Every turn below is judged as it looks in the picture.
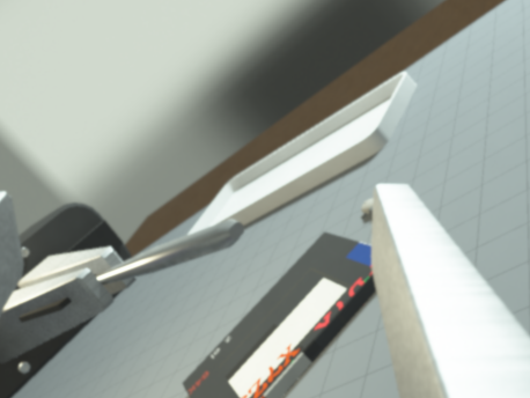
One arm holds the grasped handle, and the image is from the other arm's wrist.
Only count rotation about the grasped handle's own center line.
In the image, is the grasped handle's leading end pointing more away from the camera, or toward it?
Toward
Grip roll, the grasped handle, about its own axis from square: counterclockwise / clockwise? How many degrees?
4° clockwise
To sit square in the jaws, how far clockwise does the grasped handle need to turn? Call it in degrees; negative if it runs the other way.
-4
